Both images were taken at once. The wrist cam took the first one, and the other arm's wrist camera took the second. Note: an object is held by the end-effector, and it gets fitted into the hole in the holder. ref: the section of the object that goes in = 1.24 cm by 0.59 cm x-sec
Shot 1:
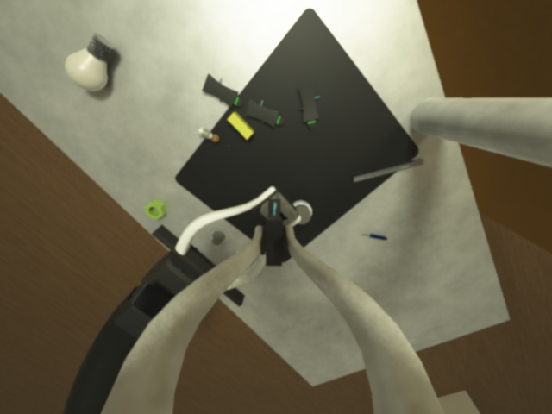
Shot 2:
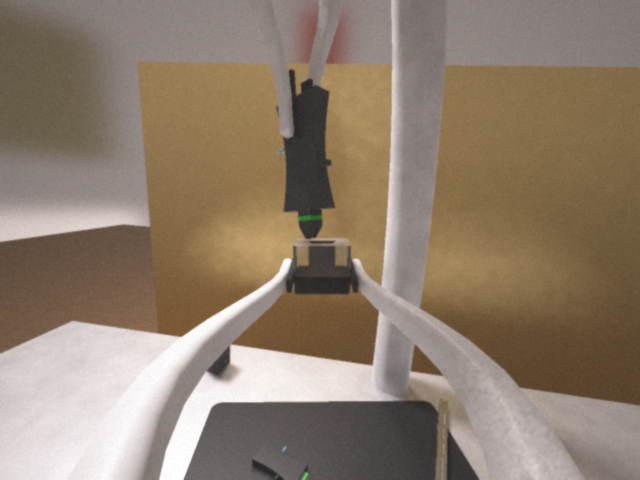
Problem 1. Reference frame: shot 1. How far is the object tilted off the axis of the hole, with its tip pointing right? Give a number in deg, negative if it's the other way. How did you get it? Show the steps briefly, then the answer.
Tip at (274, 211)
50 mm back along its center line: (274, 233)
If it were straight, that would be at (269, 242)
The difference has a component of 3.3 px right
At about 1.61 px/mm, that's 3.3 / 1.61 = 2.0 mm
Its back end leans asin(2.0 / 50) = 2° that way, so its tip points left
So: -2

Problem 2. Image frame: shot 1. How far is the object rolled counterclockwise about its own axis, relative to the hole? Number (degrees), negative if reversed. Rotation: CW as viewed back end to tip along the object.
-43

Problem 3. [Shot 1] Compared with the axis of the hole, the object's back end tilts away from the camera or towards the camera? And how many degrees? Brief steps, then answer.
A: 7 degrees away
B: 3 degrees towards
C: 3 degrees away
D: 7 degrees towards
If it were straight, the object would be seen about 23° from end-on
It's seen about 16° from end-on
Its back end leans 23 - 16 = 7° towards the camera, so its tip points away from the camera
So: D

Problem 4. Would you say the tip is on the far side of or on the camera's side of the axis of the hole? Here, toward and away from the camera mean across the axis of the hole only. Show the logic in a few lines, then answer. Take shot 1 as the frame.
Shot 1: tip at (274, 211), hole at (279, 215)
Shot 2: tip at (309, 238), hole at (322, 241)
Let g be the gap along the axis, d the offset away from shot 1's camera, and s the offset to the right in shot 1
s ≈ -4.3 mm
In shot 1 it looks -3.2 mm out along the axis: 0.41 g + 0.91 d + 0.03 s = -3.2
In shot 2 it looks 1.6 mm out along the axis: 0.98 g - 0.14 d + 0.13 s = 1.6
Solving: g = 1.6 mm, d = -4.1 mm
So: camera's side

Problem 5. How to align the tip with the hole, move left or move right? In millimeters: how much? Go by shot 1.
right, 4.3 mm

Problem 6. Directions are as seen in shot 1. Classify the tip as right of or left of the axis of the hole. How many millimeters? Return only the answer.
left, 4.3 mm
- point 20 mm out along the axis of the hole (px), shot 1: (278, 226)
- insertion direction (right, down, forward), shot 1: [0.05, -0.41, 0.91]
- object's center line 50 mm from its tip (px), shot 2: (303, 133)
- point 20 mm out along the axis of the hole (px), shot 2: (322, 200)
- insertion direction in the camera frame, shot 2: [0.00, 0.98, 0.22]
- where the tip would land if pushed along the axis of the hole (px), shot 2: (309, 241)
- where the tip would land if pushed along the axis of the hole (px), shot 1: (274, 210)

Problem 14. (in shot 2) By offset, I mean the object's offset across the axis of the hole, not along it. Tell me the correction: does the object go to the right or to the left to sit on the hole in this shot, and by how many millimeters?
To the right, 6.0 millimeters

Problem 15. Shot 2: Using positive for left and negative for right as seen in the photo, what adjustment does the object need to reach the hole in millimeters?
-6.0 mm
